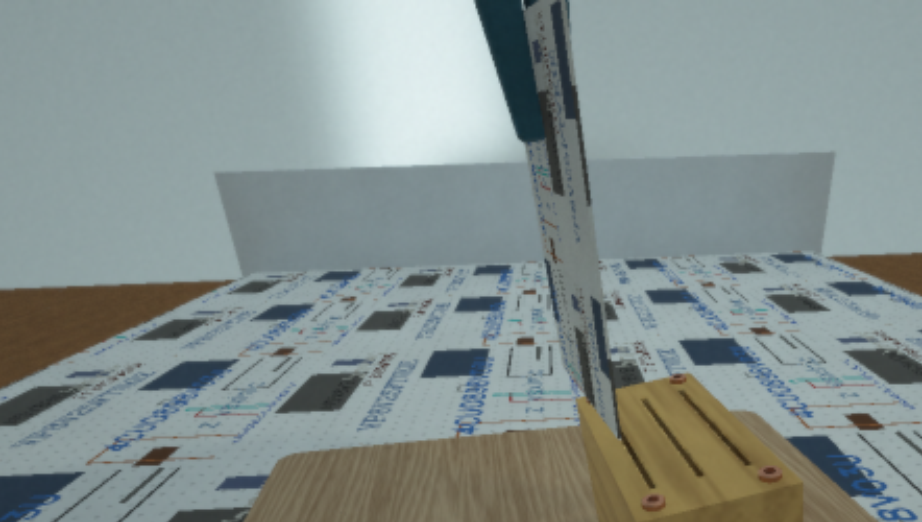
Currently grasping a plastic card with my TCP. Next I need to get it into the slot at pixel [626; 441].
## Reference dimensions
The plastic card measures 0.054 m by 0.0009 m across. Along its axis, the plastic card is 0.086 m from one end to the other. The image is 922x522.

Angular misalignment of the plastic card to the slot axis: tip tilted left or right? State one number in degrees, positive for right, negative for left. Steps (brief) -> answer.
Tip at (588, 398)
50 mm back along its center line: (558, 201)
If it were straight, that would be at (553, 200)
The difference has a component of 4.5 px right
At about 4.3 px/mm, that's 4.5 / 4.3 = 1.0 mm
Its back end leans asin(1.0 / 50) = 1° that way, so its tip points left
Answer: -1
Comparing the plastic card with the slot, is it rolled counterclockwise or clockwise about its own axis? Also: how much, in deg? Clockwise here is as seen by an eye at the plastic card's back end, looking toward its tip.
5 deg counterclockwise
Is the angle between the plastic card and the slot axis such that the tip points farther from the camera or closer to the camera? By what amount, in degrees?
2 deg farther
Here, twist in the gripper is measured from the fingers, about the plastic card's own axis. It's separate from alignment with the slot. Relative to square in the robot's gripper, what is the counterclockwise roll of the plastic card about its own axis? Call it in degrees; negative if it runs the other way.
0
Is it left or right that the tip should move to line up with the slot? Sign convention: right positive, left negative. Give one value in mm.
8.4
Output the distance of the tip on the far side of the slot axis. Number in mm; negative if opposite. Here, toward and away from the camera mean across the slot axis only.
2.9
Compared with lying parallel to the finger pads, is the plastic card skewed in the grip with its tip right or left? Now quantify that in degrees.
1 deg right
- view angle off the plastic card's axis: 66 deg
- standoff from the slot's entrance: 13.4 mm
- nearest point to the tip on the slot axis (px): (619, 397)
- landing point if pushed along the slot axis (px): (596, 442)
